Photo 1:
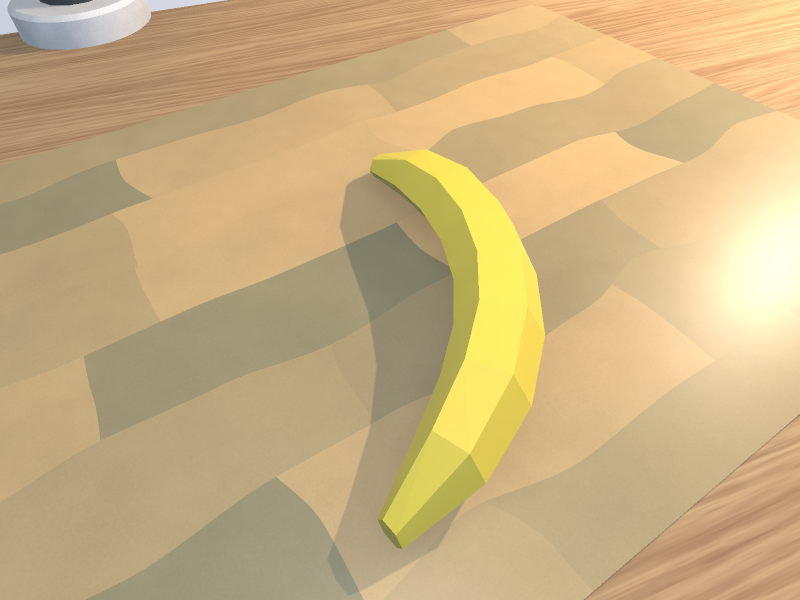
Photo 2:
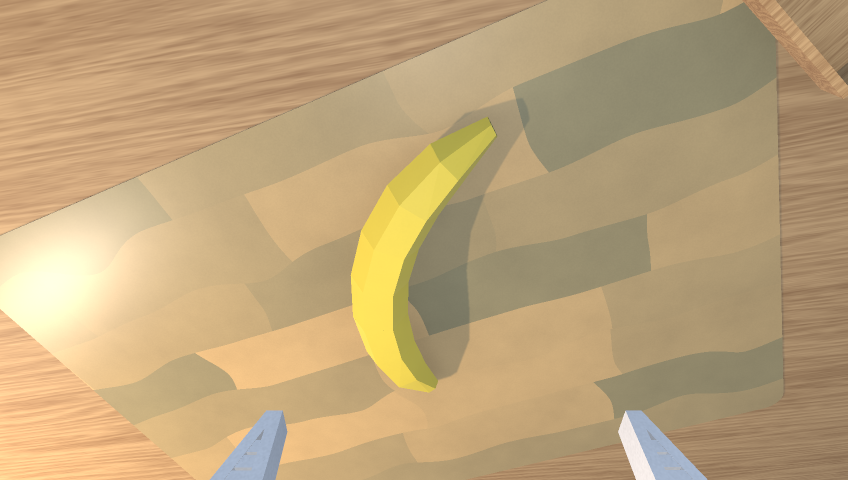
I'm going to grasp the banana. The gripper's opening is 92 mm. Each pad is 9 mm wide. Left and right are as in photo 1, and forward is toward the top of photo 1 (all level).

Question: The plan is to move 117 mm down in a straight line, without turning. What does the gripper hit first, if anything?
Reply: Nothing
